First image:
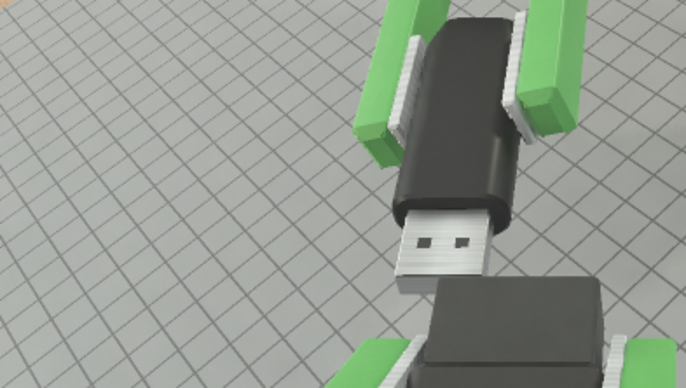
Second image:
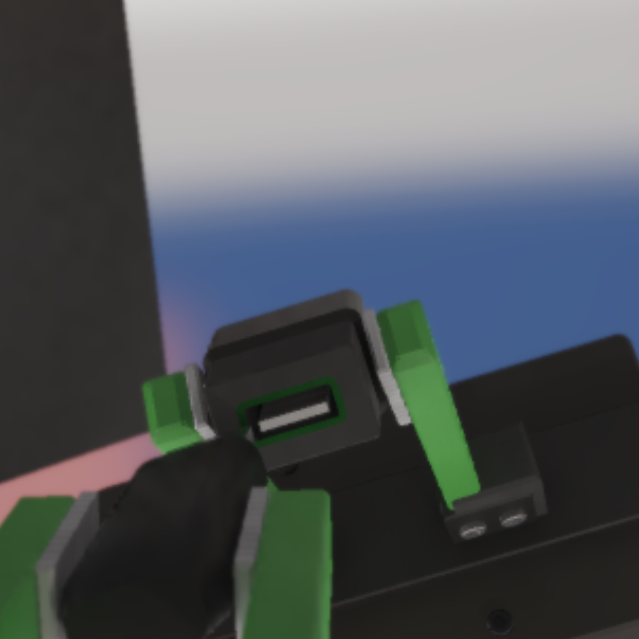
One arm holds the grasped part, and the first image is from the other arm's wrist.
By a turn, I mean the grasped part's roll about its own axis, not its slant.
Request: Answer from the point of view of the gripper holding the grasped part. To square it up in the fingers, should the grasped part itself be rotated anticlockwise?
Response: No
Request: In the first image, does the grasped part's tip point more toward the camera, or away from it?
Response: Toward
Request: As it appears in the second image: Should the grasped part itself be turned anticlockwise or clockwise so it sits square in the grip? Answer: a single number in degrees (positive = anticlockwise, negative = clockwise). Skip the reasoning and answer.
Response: -16.8
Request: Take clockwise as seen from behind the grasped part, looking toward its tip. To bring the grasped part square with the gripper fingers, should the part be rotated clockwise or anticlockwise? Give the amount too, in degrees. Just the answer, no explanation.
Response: Clockwise, 16.8°
